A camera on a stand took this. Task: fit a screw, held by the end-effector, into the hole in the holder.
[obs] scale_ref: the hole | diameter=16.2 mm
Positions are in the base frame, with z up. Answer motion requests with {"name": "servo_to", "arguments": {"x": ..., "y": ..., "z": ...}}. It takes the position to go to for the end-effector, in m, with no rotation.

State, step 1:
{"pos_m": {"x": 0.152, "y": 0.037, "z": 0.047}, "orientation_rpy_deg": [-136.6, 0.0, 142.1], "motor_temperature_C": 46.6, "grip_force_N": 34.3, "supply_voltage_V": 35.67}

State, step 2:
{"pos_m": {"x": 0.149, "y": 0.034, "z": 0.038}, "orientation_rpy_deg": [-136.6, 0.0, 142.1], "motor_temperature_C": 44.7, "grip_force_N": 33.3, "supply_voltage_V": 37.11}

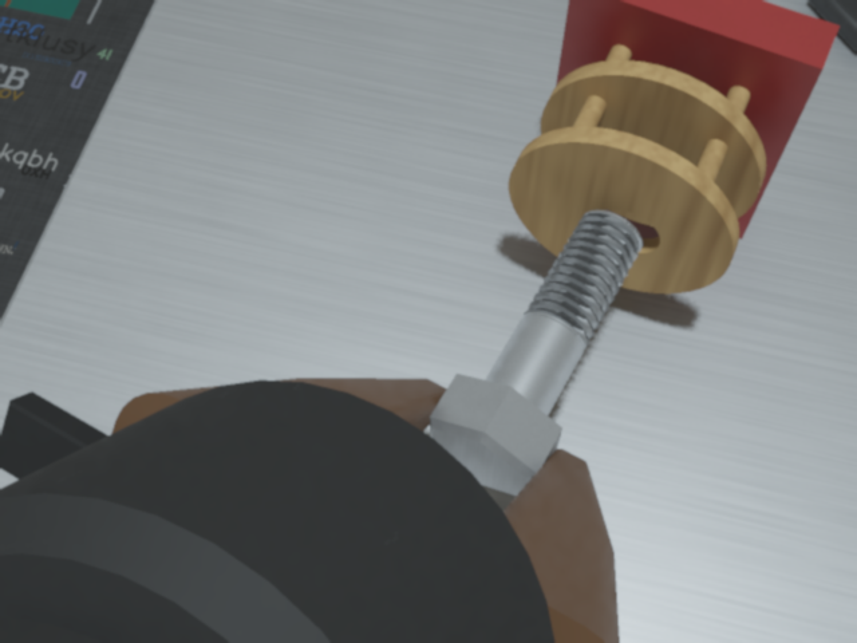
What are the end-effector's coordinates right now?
{"x": 0.149, "y": 0.034, "z": 0.038}
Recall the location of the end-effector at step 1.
{"x": 0.152, "y": 0.037, "z": 0.047}
